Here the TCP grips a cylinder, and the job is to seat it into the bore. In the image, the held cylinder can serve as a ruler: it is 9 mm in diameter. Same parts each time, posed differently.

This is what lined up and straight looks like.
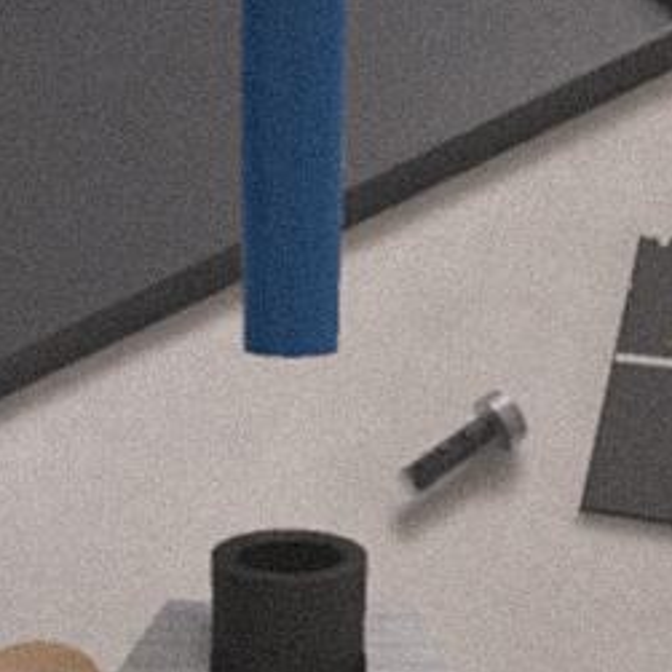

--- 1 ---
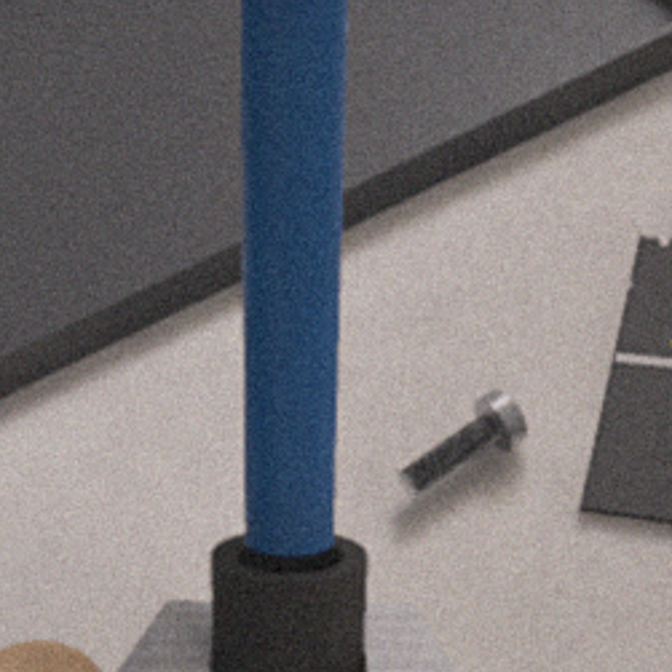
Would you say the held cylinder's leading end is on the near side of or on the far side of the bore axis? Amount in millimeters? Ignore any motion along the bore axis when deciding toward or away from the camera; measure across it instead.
0.4 mm to the far side
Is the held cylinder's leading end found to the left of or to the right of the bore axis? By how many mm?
0.0 mm
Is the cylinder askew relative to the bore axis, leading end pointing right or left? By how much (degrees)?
0.1 degrees left
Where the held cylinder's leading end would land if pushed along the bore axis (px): (289, 552)
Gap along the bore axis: 1.3 mm

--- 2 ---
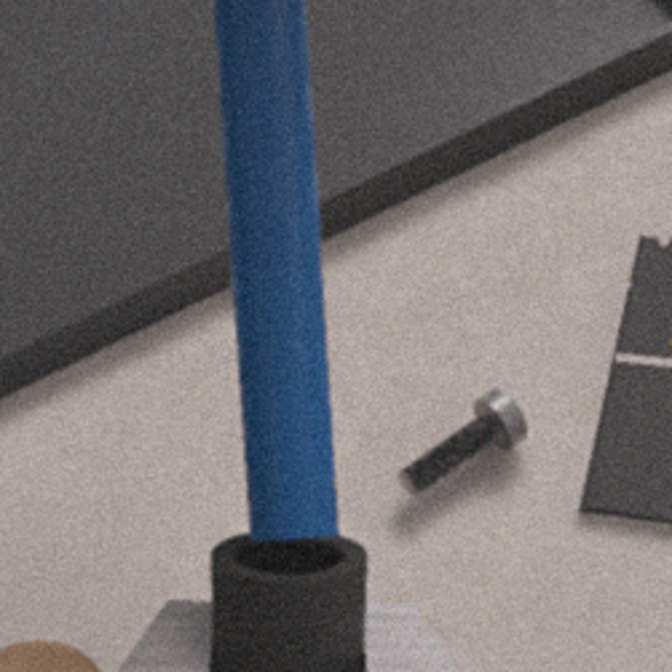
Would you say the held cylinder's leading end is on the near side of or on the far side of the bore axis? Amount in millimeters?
0.1 mm to the far side
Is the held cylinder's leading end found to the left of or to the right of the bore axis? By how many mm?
0.5 mm right
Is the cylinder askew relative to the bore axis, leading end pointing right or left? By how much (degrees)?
4.3 degrees right
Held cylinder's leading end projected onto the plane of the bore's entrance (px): (294, 553)
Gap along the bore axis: 1.6 mm

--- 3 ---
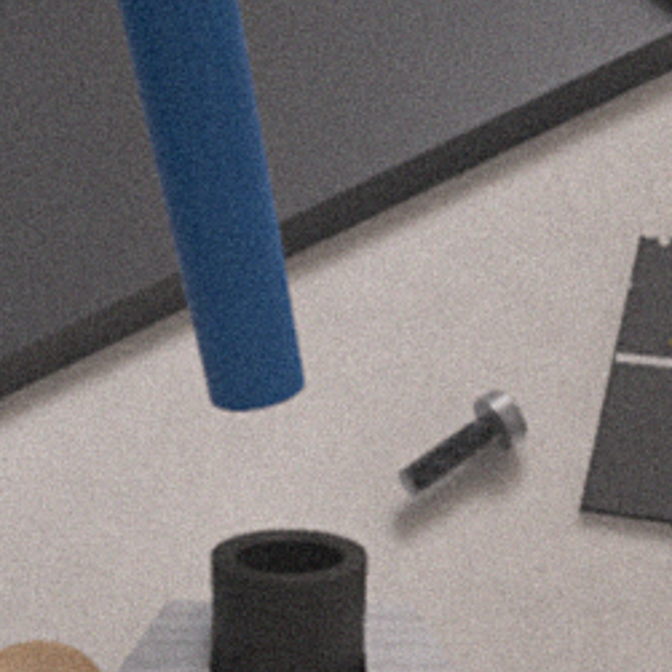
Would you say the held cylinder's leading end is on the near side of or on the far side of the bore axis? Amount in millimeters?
3.0 mm to the near side
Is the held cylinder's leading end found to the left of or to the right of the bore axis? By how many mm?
3.1 mm left
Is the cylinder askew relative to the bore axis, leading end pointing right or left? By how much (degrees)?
10.5 degrees right
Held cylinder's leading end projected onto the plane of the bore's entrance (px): (258, 563)
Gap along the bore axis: 17.0 mm

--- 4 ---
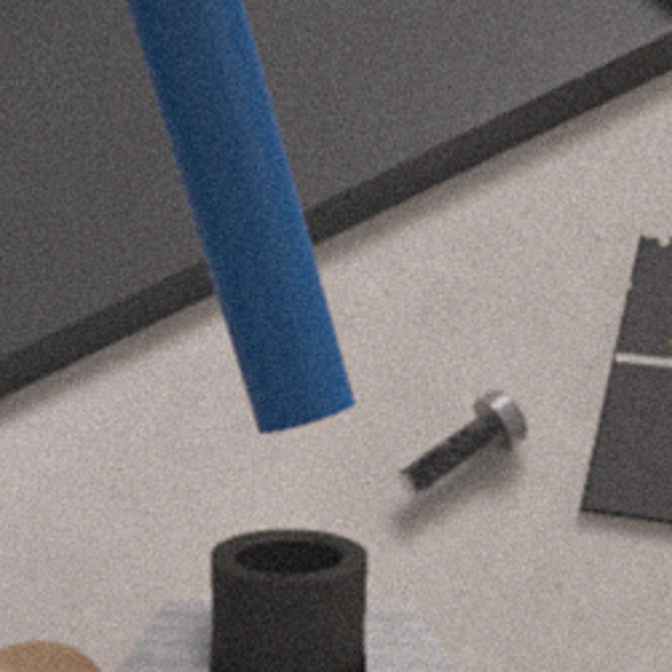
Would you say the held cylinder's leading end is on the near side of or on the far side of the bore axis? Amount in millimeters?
7.2 mm to the near side
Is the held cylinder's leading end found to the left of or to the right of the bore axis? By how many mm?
1.5 mm right
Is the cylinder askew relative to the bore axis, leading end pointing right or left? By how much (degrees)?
17.1 degrees right
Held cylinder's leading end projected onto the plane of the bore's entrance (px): (304, 579)
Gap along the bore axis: 15.4 mm

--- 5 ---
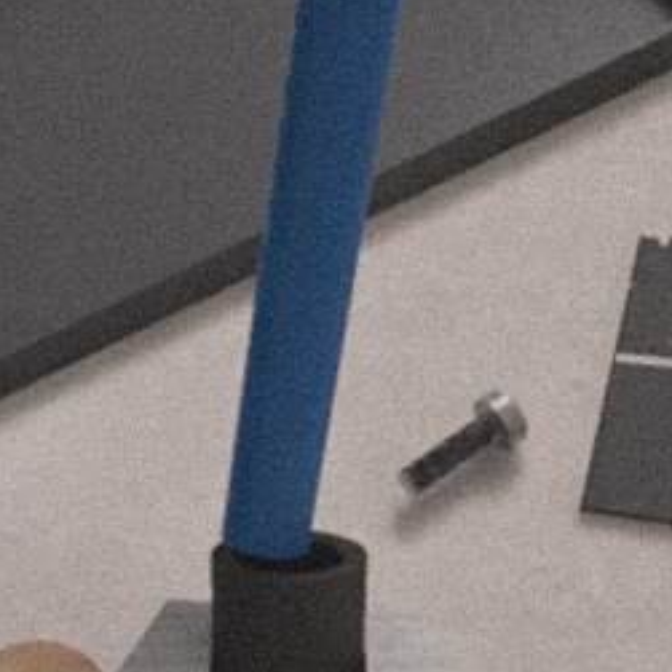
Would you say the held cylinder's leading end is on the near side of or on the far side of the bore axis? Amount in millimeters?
1.0 mm to the far side
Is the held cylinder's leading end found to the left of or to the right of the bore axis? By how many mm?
2.5 mm left
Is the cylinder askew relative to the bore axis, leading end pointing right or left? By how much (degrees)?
8.6 degrees left
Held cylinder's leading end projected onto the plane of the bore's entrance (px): (264, 550)
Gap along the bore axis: 0.8 mm

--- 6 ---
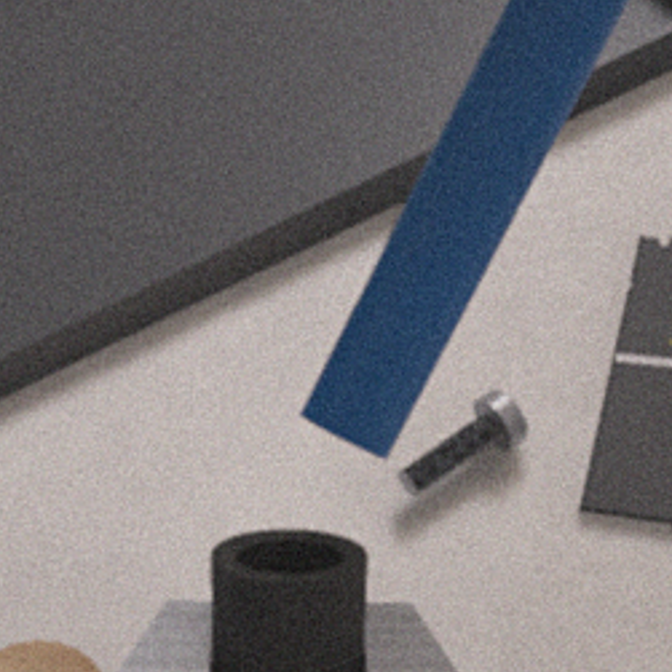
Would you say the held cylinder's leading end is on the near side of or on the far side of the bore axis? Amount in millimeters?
5.0 mm to the near side
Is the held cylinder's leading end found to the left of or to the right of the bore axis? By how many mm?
5.0 mm right
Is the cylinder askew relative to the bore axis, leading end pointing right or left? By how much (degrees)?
26.2 degrees left
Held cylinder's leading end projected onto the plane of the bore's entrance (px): (339, 572)
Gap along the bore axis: 13.2 mm

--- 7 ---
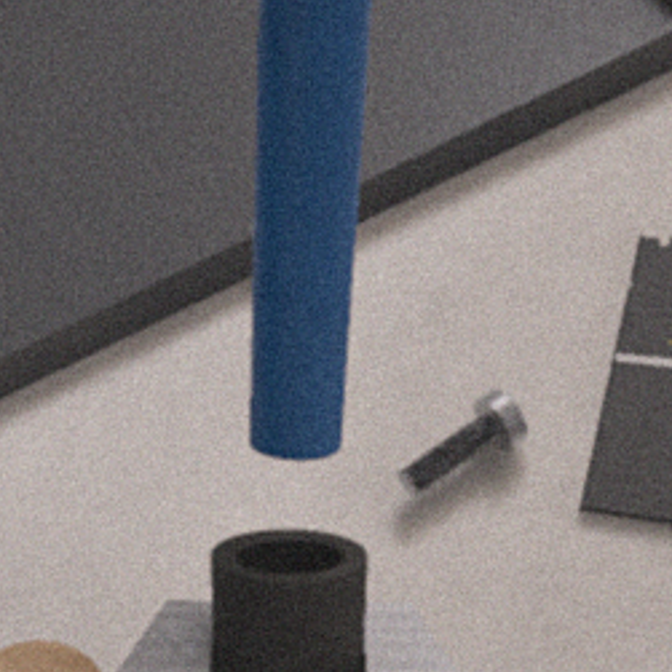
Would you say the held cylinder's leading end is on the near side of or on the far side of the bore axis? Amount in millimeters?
0.1 mm to the far side
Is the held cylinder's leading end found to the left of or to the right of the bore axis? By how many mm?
0.5 mm right
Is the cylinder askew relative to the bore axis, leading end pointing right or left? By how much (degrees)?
1.9 degrees left
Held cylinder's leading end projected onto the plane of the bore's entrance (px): (294, 553)
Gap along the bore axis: 11.2 mm
